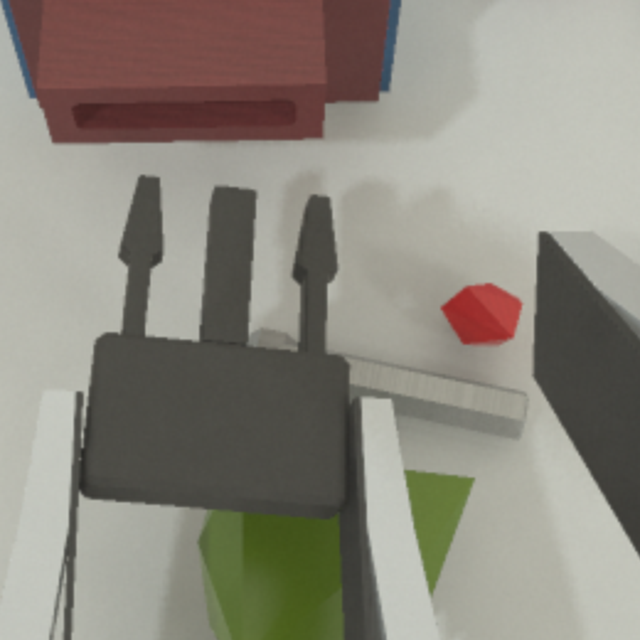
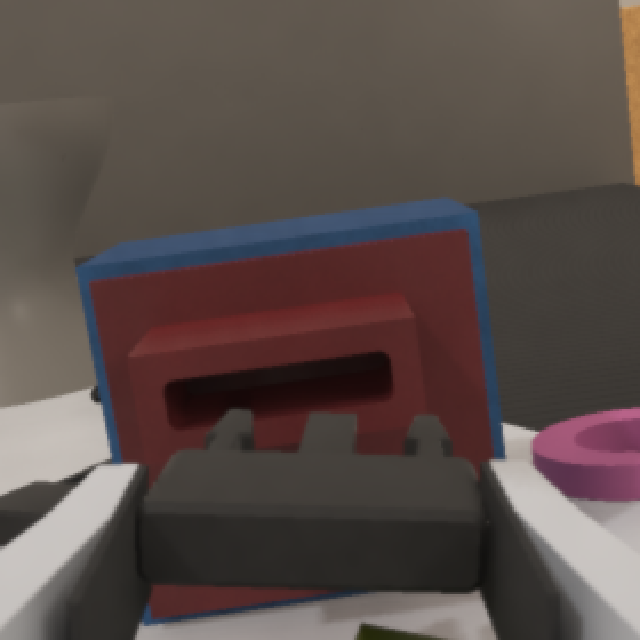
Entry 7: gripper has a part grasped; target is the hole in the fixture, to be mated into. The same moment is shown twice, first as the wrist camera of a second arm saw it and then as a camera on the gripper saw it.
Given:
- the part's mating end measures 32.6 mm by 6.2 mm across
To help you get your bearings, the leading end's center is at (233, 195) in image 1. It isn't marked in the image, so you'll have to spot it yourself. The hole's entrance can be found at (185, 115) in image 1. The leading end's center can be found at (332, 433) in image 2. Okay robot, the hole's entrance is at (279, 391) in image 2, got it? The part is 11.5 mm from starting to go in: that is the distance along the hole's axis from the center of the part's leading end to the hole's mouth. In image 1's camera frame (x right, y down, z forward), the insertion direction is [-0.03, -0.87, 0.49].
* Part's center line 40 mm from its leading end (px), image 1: (215, 450)
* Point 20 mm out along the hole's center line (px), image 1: (183, 232)
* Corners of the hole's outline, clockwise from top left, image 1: (70, 103), (296, 99), (296, 125), (76, 129)
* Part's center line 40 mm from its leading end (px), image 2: (314, 527)
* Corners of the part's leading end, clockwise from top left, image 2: (228, 409), (437, 415), (436, 458), (229, 452)
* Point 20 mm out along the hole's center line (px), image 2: (275, 422)
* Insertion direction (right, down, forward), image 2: [-0.05, -0.21, 0.98]
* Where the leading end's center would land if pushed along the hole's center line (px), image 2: (331, 415)
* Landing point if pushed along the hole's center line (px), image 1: (232, 129)
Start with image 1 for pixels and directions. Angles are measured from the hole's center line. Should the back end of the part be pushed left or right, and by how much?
Right, 4°
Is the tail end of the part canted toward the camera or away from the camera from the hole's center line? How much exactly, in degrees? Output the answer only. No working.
0 deg
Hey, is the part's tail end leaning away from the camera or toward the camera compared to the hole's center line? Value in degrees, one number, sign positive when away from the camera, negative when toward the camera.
0
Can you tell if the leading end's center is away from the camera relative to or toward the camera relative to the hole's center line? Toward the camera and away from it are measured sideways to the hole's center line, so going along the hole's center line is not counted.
Away
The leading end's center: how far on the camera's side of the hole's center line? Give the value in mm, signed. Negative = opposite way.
-4.4
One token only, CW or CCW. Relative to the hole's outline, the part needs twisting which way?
CCW
